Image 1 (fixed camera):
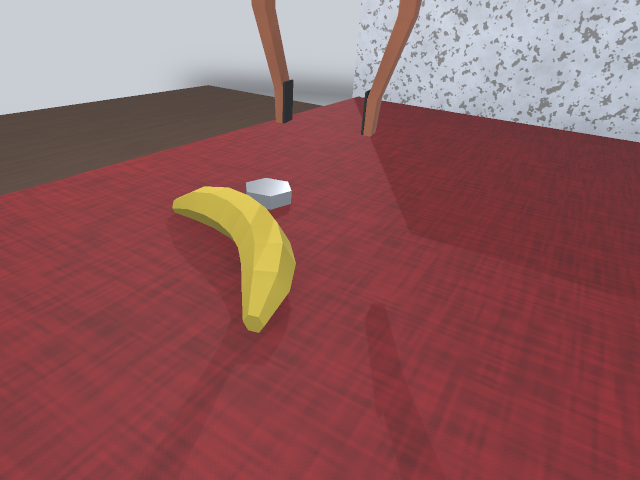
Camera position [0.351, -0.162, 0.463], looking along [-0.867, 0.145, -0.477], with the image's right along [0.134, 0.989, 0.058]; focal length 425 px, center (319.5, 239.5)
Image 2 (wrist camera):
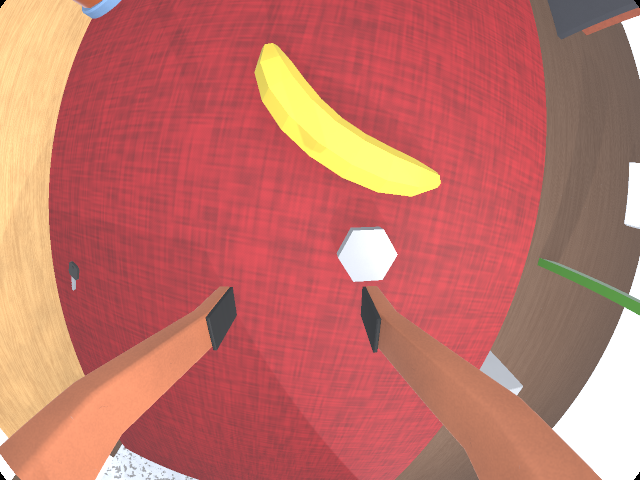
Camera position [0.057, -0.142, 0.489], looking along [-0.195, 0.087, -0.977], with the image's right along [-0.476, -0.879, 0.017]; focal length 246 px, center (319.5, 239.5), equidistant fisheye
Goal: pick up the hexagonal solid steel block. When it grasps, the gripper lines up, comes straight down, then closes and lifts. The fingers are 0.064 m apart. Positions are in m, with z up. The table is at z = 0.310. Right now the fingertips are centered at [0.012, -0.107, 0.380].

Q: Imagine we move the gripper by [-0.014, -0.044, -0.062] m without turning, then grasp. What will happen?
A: It's held firmly, and lifts cleanly.

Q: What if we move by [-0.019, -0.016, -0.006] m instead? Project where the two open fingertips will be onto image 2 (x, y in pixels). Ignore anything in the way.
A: [282, 313] and [399, 310]

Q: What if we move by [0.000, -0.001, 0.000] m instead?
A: [236, 300] and [362, 300]

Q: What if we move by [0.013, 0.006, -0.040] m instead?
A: [235, 261] and [333, 261]

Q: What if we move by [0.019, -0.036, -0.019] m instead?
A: [280, 228] and [398, 227]

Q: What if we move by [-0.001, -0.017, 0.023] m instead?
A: [252, 312] and [407, 308]

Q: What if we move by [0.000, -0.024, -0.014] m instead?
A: [278, 271] and [395, 269]

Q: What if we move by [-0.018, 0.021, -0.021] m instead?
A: [234, 322] and [336, 323]
